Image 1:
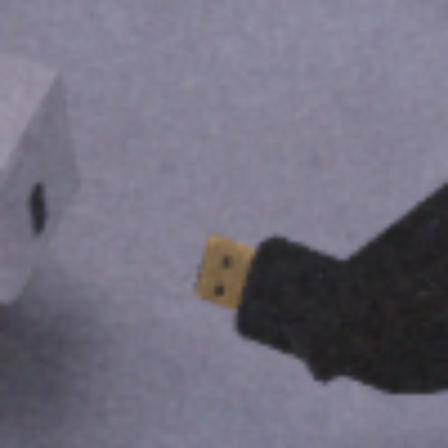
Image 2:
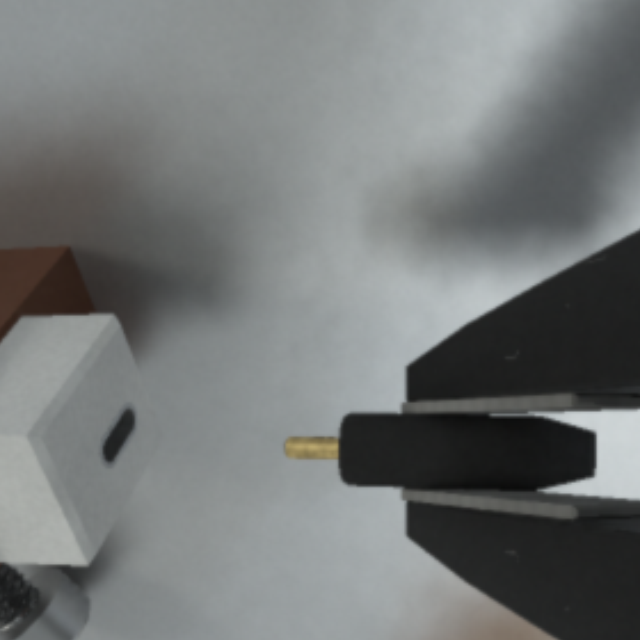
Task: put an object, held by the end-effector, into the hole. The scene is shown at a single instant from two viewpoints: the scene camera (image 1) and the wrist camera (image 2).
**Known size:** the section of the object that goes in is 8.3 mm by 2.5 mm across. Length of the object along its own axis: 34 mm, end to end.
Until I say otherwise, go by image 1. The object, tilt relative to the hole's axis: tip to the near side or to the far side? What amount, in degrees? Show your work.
Tip at x=203, y=264
30 mm back along its center line: x=424, y=349
If it were straight, that would be at x=428, y=339
The difference has a component of 0.4 px to the near side
At about 2.2 px/mm, that's 0.4 / 2.2 = 0.2 mm
Its back end leans asin(0.2 / 30) = 0° that way
Answer: 0°
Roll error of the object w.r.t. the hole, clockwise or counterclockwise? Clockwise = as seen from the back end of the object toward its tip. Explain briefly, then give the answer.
Across its tip, its midline runs from x=195, y=295 to x=211, y=233
Matched to the hole, that would run from x=205, y=283 to x=201, y=244
So it's rolled about 39° clockwise
Answer: Clockwise
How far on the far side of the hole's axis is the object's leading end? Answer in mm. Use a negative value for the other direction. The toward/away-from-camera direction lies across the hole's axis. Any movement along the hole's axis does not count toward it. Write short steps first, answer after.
Image 1: tip at x=203, y=264, hole at x=37, y=208
Image 2: tip at x=296, y=447, hole at x=119, y=435
Let g be the gap along the axis, d the offset away from image 1's camera, and s the offset downward in image 1
s ≈ 0.1 mm
In image 1 it looks 21.4 mm out along the axis: 0.94 g + 0.34 d = 21.4
In image 2 it looks 1.4 mm across the axis (down is positive): -0.94 d + 0.34 s = 1.4
Solving: g = 23.3 mm, d = -1.5 mm
Answer: -1.5
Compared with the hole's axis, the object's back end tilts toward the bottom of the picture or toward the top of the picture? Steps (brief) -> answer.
Tip at x=203, y=264
30 mm back along its center line: x=424, y=349
If it were straight, that would be at x=428, y=339
The difference has a component of 10.6 px toward the bottom of the picture
At about 8.41 px/mm, that's 10.6 / 8.41 = 1.3 mm
Its back end leans asin(1.3 / 30) = 2° that way, so its tip points toward the top of the picture
Answer: Down
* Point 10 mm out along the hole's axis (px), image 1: x=110, y=232
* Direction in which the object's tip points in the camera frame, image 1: [-0.90, -0.29, 0.33]
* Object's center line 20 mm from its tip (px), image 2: x=465, y=451
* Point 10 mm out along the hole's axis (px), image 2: x=193, y=435
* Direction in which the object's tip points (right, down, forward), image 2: [-0.97, -0.02, 0.24]
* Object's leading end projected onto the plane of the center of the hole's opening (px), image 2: x=117, y=446
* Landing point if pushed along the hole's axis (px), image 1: x=33, y=207
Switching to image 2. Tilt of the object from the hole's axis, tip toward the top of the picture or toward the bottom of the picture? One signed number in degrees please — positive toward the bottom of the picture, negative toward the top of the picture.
-1
